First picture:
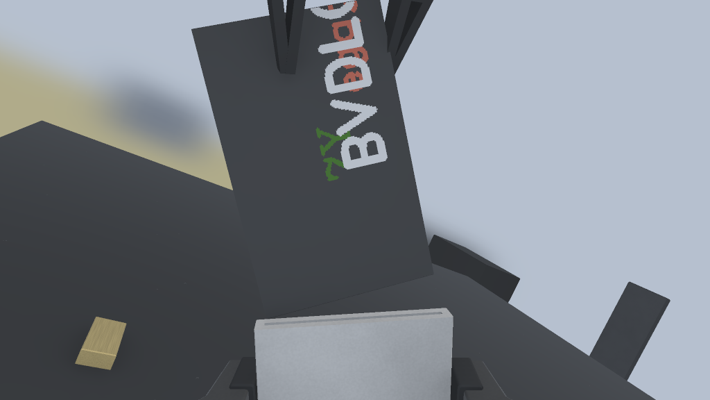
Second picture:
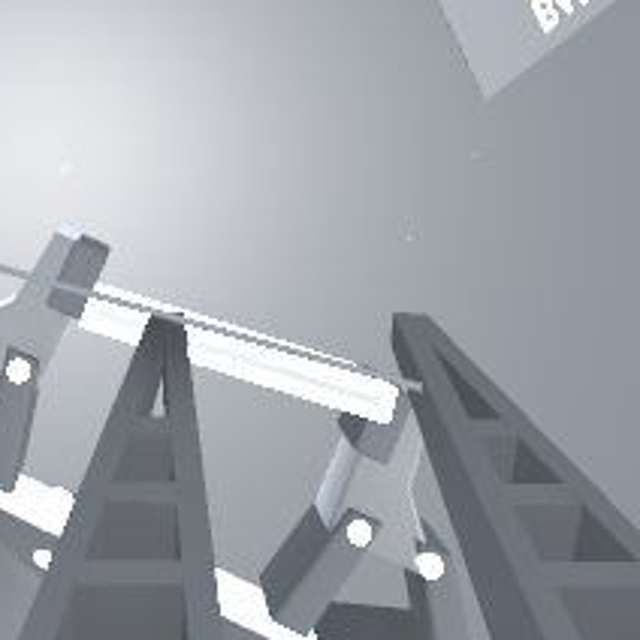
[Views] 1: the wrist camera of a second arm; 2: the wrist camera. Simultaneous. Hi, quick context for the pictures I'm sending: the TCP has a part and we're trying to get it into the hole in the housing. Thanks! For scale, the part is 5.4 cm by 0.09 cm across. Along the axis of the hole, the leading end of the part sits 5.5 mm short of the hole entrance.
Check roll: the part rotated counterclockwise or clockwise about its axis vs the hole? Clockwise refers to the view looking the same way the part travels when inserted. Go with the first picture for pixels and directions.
counterclockwise

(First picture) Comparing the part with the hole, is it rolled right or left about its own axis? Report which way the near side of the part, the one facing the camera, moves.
right

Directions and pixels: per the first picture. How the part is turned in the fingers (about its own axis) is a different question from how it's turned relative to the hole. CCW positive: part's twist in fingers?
-15°

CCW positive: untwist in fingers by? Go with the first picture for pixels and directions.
+15°

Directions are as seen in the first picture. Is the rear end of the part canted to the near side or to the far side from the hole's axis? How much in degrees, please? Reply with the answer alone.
far side, 2 deg

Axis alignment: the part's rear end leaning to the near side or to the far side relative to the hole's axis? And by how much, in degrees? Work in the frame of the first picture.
far side, 2 deg

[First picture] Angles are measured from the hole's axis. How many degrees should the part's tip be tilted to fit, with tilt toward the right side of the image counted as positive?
-12°

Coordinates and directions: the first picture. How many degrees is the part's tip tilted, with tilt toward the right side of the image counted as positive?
12°

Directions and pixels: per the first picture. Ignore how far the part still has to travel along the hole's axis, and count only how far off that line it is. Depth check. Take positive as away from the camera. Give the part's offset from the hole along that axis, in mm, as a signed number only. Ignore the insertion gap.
+4.2

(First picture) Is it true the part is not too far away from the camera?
No

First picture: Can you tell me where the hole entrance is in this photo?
(355, 318)

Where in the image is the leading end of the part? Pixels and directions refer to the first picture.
(352, 295)

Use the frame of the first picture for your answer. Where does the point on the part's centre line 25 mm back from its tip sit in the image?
(334, 219)

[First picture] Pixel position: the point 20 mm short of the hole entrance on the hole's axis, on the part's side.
(354, 255)

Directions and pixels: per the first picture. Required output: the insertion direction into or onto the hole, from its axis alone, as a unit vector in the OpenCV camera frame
[0.01, 0.99, 0.17]

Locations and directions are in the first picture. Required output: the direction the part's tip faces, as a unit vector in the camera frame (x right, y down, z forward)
[0.21, 0.97, 0.14]

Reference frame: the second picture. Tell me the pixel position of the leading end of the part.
(245, 336)

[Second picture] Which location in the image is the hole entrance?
(238, 357)

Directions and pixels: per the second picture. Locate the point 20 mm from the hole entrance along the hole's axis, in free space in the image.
(249, 370)

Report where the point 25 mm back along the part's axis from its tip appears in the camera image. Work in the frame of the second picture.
(233, 333)

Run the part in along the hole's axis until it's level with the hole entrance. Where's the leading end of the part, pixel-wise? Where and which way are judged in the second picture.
(242, 334)

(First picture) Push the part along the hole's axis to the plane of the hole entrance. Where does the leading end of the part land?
(352, 312)

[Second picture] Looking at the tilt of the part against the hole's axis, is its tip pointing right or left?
right

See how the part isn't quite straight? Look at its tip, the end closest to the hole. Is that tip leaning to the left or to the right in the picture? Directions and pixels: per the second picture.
Right
